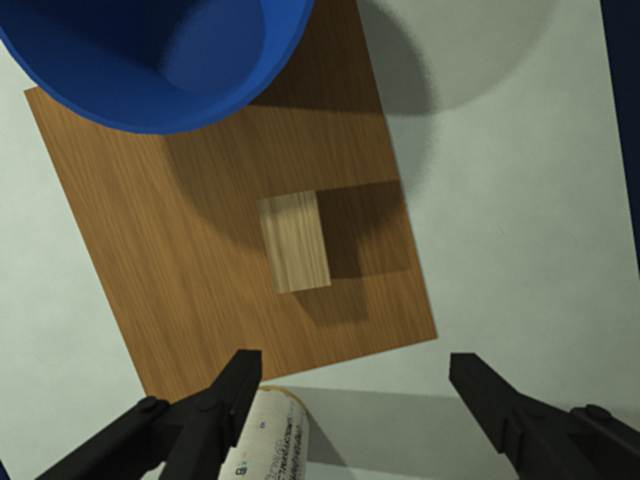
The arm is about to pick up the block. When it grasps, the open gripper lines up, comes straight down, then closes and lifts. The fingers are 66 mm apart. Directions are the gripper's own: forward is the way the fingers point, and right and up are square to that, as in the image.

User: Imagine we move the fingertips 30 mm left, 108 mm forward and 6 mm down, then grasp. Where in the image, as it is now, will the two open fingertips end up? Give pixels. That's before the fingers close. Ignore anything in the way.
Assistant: (255, 285) and (345, 286)

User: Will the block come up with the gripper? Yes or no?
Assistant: No

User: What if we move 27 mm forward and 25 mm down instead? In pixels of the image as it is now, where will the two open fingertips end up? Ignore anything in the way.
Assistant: (277, 380) and (420, 382)

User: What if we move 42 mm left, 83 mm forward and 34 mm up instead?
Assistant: (225, 237) and (329, 237)

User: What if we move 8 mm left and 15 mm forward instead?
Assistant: (250, 342) and (413, 344)

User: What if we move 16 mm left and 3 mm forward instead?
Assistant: (222, 357) and (402, 359)

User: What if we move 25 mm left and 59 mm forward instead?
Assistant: (242, 302) and (359, 303)

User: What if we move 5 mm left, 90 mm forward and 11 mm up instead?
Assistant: (285, 269) and (385, 270)

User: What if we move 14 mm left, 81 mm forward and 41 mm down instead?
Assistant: (270, 349) and (370, 351)
